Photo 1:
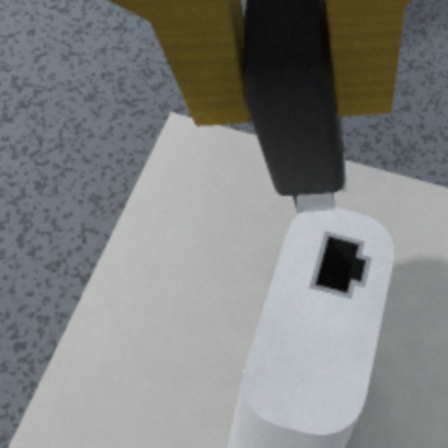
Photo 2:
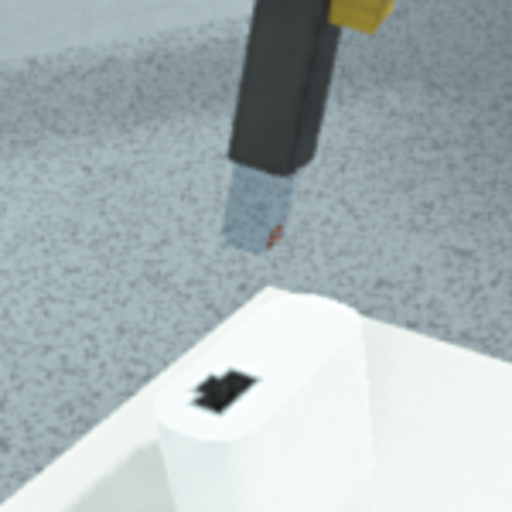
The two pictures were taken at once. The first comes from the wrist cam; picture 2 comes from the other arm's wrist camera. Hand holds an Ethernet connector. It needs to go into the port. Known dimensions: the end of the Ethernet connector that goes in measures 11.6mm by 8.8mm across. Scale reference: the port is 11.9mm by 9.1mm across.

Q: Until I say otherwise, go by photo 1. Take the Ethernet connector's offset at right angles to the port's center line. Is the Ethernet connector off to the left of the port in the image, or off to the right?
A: It's off to the left.

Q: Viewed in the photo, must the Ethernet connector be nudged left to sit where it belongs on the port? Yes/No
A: No

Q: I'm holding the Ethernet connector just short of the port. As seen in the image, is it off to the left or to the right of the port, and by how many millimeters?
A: To the left, 8.6 mm

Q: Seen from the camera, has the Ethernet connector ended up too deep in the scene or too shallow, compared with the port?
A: Too shallow

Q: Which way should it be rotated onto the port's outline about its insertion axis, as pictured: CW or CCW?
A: CW

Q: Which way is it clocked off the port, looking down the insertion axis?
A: Counterclockwise

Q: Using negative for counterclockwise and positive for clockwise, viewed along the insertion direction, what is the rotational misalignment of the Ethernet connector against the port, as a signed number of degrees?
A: -16.3°

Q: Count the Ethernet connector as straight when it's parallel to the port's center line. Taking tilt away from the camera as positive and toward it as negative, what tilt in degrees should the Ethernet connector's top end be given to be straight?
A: +18.5°

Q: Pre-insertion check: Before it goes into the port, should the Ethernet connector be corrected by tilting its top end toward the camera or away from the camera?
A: Its top end should be tilted 18.5° away from the camera.

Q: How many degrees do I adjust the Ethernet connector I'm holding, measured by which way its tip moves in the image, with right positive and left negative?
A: -7.8°

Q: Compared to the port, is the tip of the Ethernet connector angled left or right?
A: Right.

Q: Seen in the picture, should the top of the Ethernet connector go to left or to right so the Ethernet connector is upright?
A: right
